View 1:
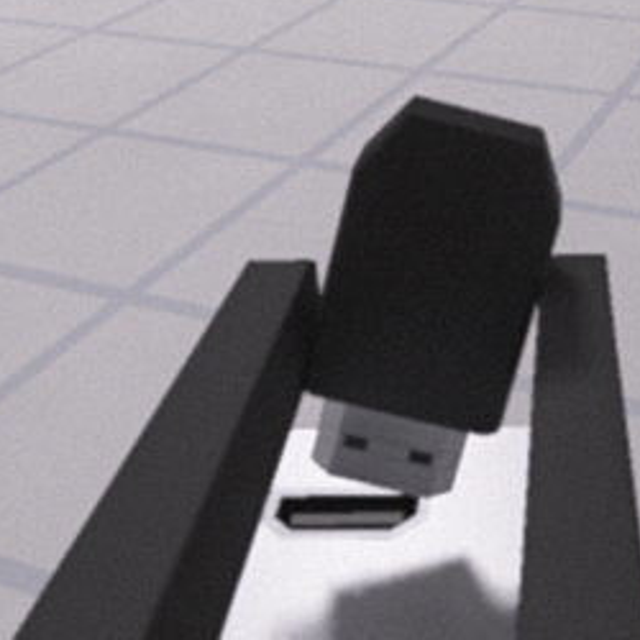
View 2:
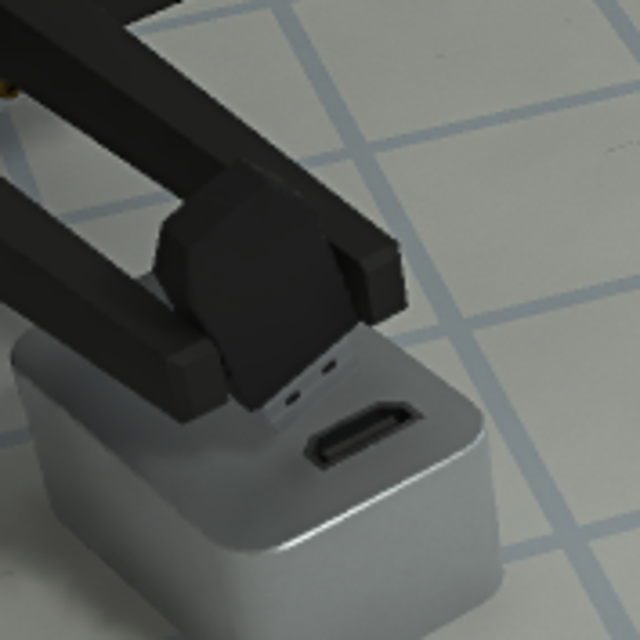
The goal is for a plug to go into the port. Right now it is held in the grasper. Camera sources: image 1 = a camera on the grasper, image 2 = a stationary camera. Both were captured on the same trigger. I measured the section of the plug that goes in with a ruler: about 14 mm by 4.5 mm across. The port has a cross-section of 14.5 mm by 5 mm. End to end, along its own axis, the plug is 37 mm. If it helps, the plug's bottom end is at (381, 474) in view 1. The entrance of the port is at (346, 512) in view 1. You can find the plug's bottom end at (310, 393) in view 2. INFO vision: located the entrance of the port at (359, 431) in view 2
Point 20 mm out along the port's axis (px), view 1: (325, 345)
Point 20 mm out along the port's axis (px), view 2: (337, 301)
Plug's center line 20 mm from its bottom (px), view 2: (260, 295)
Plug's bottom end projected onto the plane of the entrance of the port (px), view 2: (318, 437)
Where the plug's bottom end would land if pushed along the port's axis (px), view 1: (387, 532)
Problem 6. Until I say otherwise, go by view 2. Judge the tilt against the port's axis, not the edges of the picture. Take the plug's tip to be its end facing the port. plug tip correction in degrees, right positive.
-11
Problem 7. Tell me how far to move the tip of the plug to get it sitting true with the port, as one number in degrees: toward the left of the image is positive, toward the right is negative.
11°
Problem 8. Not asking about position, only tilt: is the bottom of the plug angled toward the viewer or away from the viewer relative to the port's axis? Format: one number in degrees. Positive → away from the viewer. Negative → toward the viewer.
15
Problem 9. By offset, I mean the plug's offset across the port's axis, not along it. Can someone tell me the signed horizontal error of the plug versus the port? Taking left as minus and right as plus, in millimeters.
-5.3 mm
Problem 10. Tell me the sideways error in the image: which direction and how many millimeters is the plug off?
Left, 5.3 mm
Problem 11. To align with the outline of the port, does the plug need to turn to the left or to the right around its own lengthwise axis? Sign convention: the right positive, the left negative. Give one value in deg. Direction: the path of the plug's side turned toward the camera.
-1
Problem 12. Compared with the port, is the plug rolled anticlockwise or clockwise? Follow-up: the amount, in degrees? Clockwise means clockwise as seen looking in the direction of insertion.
1° anticlockwise
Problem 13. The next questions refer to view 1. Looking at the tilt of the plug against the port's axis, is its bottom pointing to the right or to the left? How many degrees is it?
19° left
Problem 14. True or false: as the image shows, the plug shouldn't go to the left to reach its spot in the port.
False
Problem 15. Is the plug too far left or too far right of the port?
right
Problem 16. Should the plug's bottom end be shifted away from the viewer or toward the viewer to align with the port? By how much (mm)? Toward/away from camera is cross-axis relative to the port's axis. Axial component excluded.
3.8 mm away
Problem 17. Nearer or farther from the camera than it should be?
nearer
